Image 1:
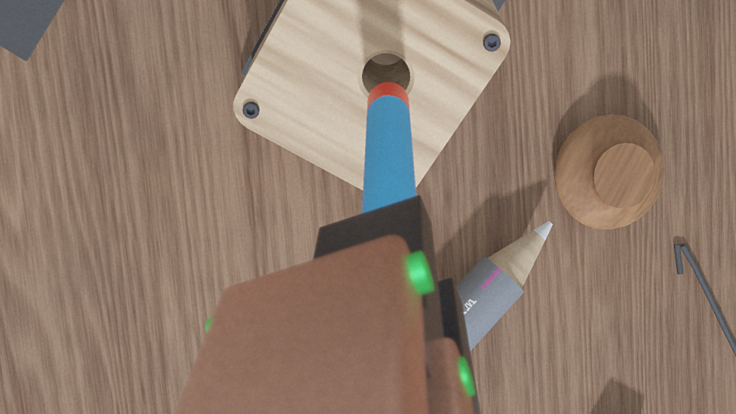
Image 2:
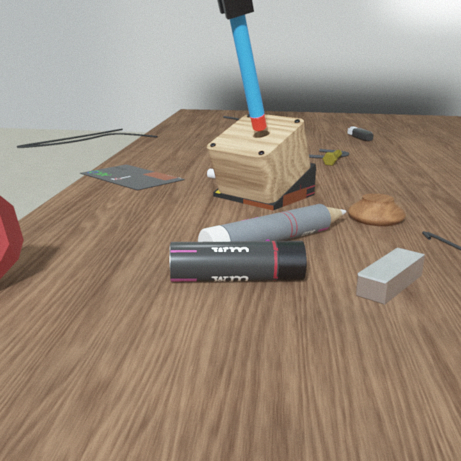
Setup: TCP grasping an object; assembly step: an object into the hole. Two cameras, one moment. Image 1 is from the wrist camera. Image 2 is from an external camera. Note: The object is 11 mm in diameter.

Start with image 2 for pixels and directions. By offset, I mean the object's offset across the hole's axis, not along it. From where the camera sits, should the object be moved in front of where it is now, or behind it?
behind
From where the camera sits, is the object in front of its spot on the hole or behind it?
in front
